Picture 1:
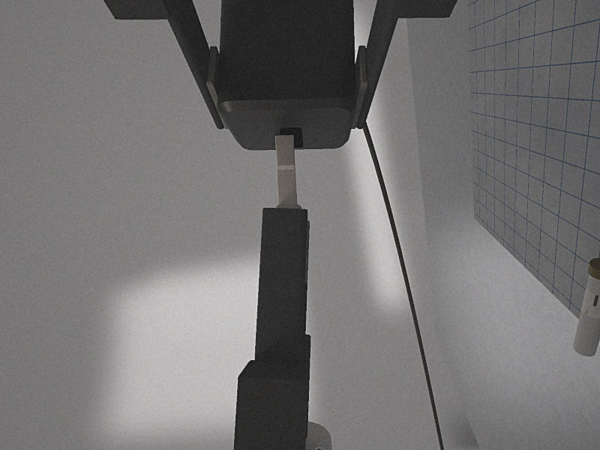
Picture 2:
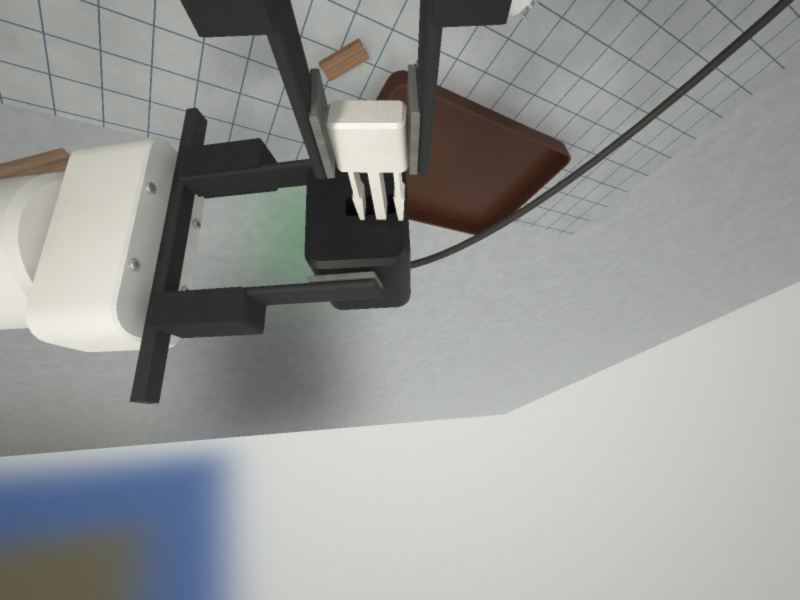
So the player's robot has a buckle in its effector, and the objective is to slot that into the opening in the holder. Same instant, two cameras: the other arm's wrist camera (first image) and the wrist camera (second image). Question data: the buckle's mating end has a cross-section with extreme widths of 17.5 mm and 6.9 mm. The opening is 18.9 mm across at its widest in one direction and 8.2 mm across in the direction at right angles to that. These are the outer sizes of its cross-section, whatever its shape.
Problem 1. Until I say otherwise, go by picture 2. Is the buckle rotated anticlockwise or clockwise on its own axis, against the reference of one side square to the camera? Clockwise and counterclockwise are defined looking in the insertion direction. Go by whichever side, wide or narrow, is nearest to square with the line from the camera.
Clockwise
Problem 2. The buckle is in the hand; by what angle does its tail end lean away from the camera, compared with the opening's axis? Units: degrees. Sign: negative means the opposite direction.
4
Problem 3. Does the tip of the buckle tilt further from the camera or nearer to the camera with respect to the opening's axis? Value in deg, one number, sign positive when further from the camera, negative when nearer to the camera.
-4
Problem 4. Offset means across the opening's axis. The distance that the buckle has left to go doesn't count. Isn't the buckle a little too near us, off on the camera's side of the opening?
Yes
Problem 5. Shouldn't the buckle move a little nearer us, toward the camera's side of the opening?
No
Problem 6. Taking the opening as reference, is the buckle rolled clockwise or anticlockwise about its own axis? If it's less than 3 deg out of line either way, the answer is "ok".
Clockwise
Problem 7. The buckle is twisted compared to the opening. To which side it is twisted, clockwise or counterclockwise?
Clockwise
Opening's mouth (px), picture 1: (292, 138)
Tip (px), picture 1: (284, 144)
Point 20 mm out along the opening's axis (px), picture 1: (292, 188)
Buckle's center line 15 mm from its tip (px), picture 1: (286, 180)
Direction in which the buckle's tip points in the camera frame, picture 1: [-0.06, -0.98, 0.17]
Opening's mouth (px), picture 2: (370, 205)
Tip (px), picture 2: (382, 212)
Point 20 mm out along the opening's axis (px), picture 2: (365, 172)
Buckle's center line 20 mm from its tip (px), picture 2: (376, 176)
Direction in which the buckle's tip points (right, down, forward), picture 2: [0.06, 0.38, 0.92]
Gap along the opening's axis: 0.6 mm
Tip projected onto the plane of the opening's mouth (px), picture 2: (382, 212)
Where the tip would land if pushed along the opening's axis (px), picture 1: (284, 142)
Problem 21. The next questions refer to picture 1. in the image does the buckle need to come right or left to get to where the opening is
right
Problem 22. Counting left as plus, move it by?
-3.1 mm
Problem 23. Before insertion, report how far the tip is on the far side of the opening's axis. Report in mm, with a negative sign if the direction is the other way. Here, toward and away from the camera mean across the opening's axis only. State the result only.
4.4
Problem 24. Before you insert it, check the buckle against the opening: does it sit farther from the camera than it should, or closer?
Farther
